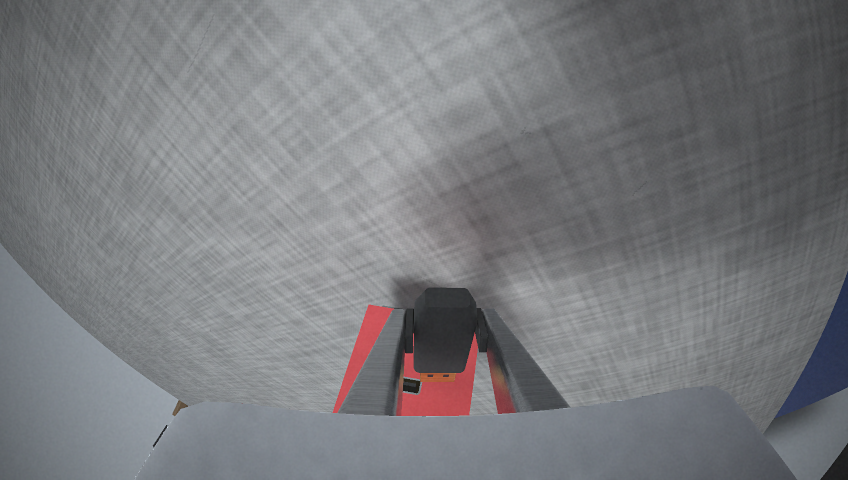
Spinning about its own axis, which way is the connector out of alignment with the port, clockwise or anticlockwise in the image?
It's out anticlockwise.

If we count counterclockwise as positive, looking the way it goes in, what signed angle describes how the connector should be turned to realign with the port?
-10°

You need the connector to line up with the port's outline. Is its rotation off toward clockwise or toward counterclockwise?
It's off toward counterclockwise.

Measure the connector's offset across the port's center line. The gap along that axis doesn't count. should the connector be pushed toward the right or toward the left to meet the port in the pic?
toward the left

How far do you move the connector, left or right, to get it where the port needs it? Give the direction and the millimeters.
12.4 mm left
